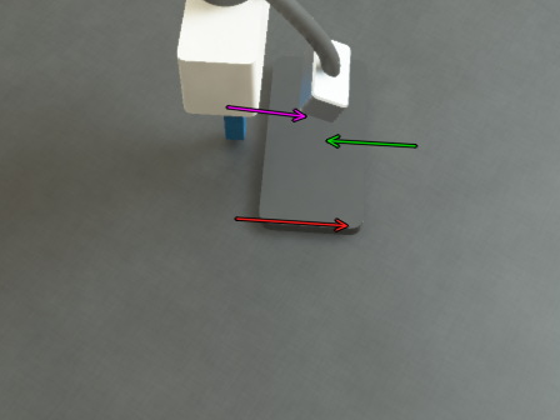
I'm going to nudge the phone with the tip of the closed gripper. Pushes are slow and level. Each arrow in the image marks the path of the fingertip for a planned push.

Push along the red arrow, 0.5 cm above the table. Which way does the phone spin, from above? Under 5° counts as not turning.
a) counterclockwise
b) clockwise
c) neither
a
